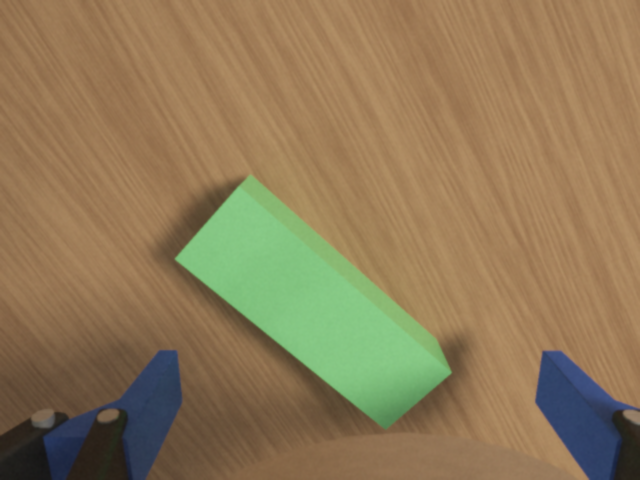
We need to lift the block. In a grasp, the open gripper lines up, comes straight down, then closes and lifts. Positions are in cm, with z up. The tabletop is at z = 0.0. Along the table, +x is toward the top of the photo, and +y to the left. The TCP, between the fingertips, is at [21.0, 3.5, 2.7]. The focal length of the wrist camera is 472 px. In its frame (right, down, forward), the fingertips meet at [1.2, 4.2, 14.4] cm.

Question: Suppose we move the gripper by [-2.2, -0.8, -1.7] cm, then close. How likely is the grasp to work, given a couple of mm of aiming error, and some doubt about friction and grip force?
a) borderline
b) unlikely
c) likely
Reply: b

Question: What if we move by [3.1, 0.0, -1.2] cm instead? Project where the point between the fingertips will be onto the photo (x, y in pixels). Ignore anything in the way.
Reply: [358, 266]
